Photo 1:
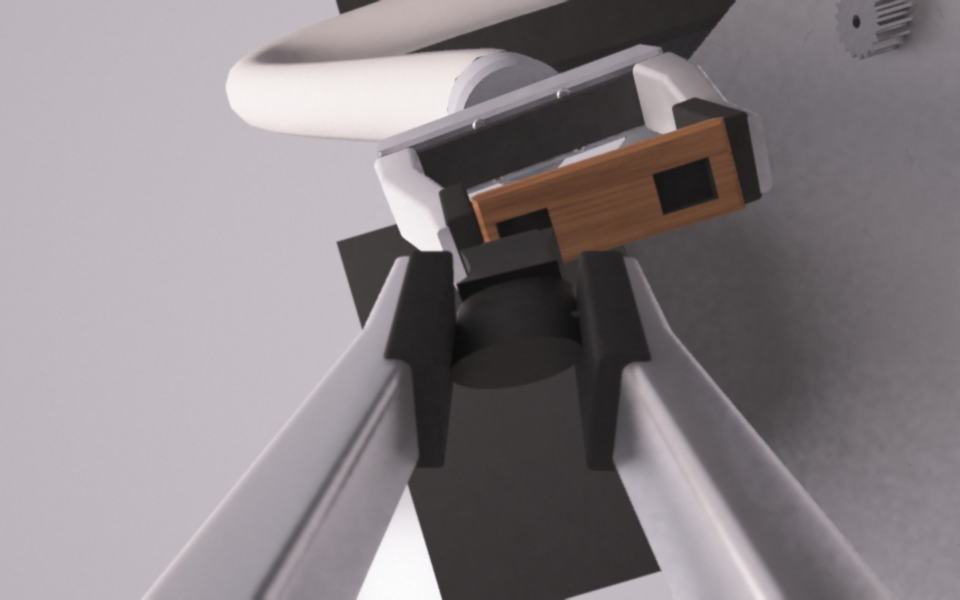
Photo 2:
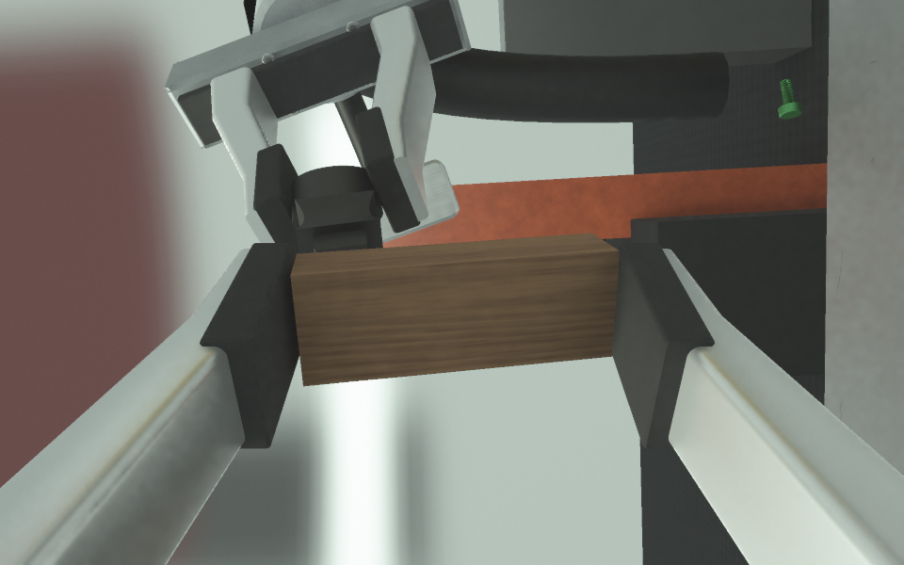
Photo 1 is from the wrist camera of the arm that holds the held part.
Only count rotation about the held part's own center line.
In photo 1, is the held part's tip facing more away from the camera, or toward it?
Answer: Away
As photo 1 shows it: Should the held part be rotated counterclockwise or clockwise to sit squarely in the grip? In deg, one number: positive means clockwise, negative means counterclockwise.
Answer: 16
